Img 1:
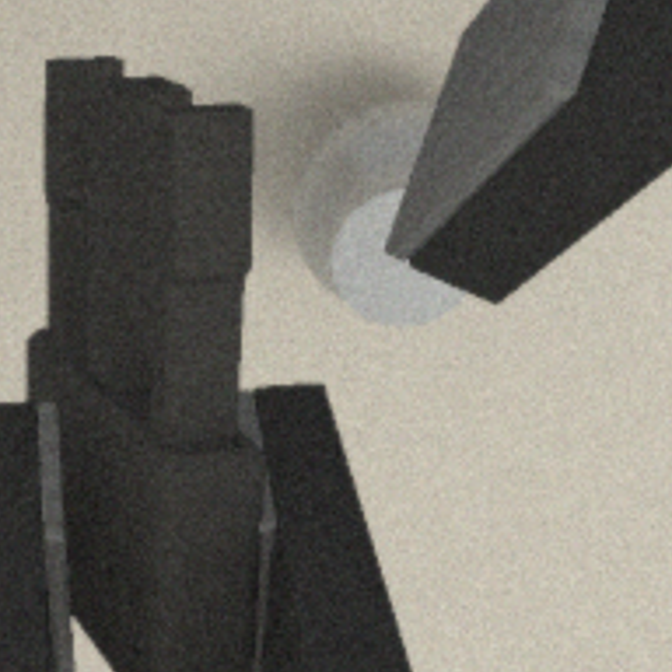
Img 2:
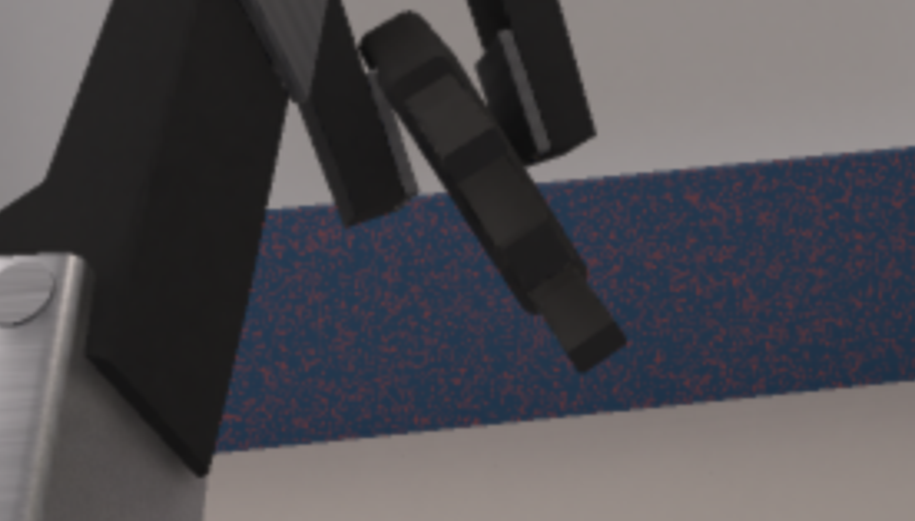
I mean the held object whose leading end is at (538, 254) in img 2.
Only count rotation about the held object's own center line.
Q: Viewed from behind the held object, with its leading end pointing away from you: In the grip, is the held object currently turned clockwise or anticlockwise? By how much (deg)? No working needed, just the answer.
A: 16.8° clockwise

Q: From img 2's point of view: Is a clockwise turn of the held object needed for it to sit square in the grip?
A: yes
